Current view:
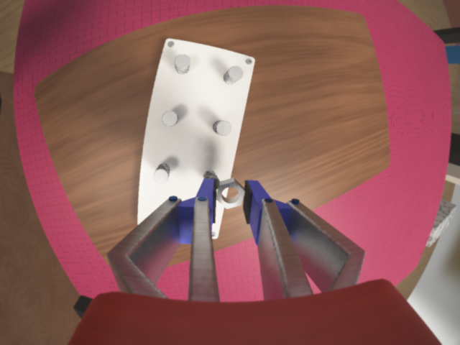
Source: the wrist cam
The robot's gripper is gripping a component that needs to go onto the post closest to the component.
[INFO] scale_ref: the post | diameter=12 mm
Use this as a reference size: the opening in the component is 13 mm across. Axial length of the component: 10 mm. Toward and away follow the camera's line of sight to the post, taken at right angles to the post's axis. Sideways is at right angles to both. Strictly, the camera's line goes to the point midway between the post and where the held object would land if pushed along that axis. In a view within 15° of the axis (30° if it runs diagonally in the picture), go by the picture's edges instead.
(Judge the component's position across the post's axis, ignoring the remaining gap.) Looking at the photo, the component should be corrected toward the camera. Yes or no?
Yes

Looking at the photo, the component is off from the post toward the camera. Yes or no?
No

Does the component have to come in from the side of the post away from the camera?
Yes

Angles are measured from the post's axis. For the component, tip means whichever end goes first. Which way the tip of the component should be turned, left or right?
It should be turned to the left.

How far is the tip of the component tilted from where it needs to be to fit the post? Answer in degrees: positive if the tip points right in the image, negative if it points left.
+9°

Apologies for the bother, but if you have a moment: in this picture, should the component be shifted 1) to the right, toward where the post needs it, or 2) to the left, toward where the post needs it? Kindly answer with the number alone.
2
